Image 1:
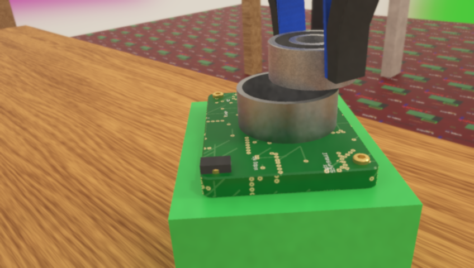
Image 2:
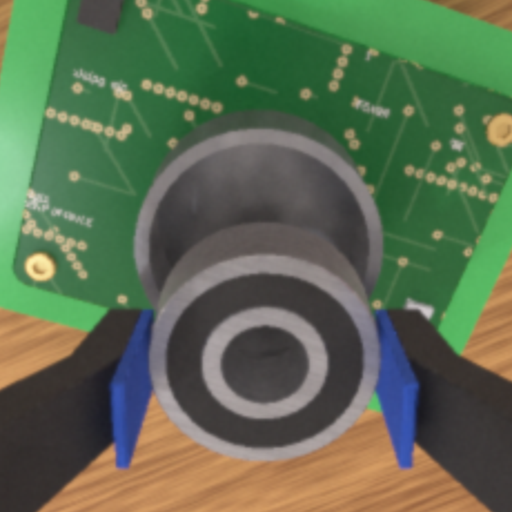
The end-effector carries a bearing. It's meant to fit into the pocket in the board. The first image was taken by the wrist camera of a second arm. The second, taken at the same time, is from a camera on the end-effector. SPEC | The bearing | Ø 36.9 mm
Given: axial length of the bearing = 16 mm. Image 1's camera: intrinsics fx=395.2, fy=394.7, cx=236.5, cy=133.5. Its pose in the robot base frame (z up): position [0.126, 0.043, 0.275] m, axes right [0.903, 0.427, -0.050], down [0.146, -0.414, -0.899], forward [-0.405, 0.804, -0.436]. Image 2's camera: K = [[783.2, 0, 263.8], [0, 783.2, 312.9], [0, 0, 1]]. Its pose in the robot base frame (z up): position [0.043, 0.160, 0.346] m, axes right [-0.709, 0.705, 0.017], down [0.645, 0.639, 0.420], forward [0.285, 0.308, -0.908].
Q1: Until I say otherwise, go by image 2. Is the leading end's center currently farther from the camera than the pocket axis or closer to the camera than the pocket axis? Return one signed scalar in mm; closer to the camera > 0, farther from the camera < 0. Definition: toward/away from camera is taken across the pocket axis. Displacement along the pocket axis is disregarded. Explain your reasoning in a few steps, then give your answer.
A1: Image 2: leading end at (263, 322), pocket at (259, 253)
Image 1: leading end at (311, 75), pocket at (286, 85)
Let g be the gap along the axis, d the offset away from image 2's camera, and s the offset to the right in image 2
s ≈ 0.3 mm
In image 2 it looks 12.1 mm out along the axis: 0.35 g + 0.94 d = 12.1
In image 1 it looks 3.9 mm out along the axis: 0.95 g + 0.15 d + 0.29 s = 3.9
Solving: g = 2.1 mm, d = 12.1 mm
So: -12.1
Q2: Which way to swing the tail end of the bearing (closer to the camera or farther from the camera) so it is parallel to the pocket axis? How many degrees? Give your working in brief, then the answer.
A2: Leading end at (263, 322)
10 mm back along its center line: (264, 348)
If it were straight, that would be at (264, 348)
The difference has a component of 0.0 px farther from the camera
At about 5.43 px/mm, that's 0.0 / 5.43 = 0.0 mm
Its tail end leans asin(0.0 / 10) = 0° that way
So: 0°
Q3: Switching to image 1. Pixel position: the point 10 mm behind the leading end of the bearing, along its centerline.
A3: (312, 52)
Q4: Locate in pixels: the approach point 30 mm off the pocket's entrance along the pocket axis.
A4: (287, 11)
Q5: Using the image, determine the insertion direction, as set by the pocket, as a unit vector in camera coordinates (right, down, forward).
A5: [0.05, 0.90, 0.44]
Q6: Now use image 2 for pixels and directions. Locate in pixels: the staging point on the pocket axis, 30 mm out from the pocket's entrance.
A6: (261, 330)
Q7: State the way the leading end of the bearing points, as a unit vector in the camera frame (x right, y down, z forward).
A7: [-0.02, -0.42, 0.91]
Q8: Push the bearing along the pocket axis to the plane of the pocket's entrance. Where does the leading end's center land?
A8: (263, 317)
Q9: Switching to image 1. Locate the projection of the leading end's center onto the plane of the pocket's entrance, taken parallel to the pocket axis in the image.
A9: (311, 80)
